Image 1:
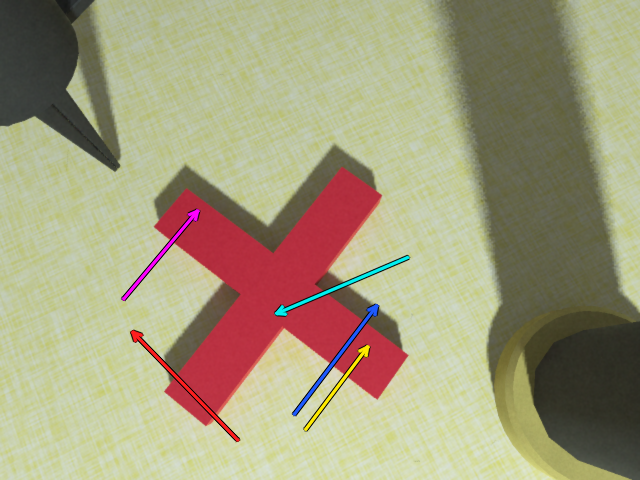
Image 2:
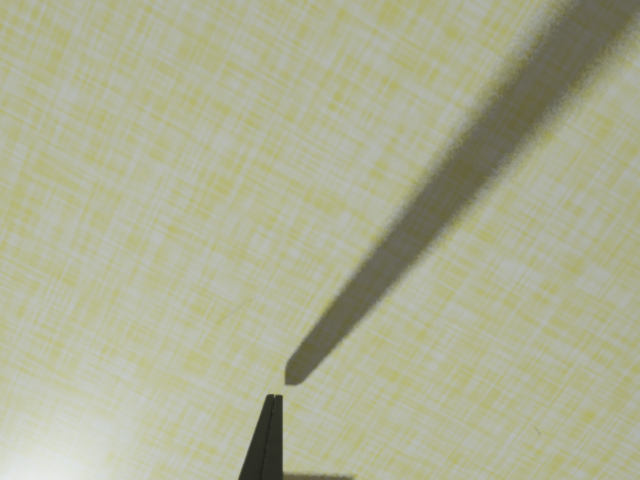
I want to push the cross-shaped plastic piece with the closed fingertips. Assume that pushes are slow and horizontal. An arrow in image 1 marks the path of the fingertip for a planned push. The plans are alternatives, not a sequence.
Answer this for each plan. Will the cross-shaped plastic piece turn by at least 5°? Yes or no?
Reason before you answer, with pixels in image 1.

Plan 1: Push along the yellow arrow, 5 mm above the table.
Center of mass: [278, 291]
Path: [305, 429] to [367, 347]
Looking along the push, its line passes 55 mm right of the center of mass.
Pushing on the right turns it counterclockwise.
Answer: Yes

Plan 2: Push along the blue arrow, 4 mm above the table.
Center of mass: [278, 291]
Path: [294, 414] to [376, 306]
Looking along the push, its line passes 46 mm right of the center of mass.
Pushing on the right turns it counterclockwise.
Answer: Yes
